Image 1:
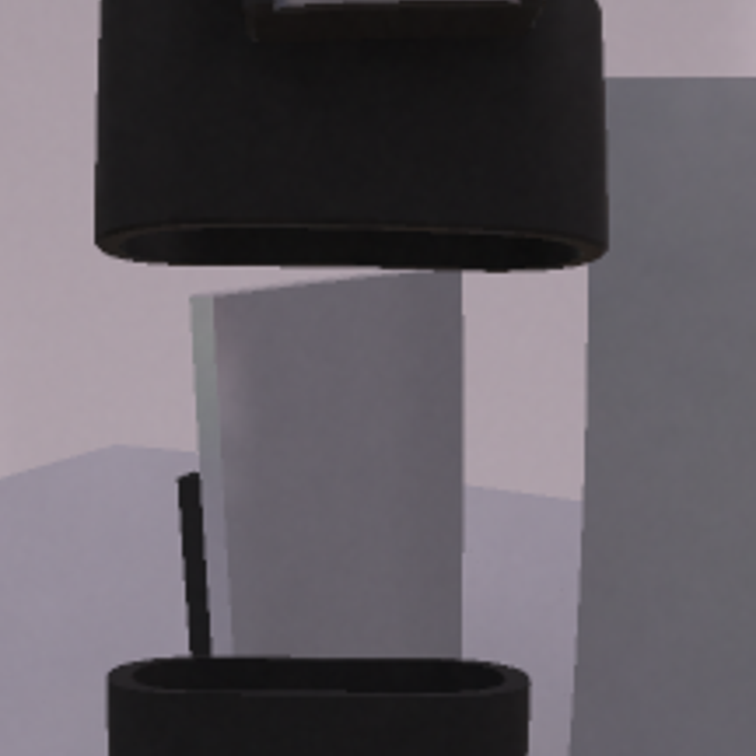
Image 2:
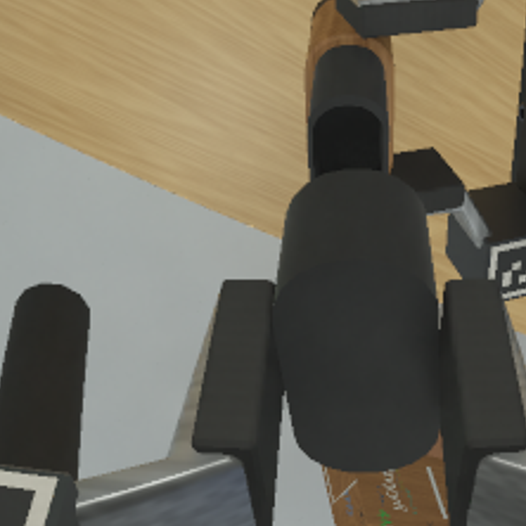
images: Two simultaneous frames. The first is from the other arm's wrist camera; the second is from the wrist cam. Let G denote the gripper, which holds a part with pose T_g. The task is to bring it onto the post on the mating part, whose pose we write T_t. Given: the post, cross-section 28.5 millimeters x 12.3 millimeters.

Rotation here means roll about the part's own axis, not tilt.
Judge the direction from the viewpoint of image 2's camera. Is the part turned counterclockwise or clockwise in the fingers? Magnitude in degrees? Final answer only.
4 deg counterclockwise

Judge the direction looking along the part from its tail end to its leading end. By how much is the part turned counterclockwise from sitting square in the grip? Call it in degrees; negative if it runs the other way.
4

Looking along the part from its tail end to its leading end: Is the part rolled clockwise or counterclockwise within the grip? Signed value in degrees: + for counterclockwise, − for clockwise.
4

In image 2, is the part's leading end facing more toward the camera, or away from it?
Away
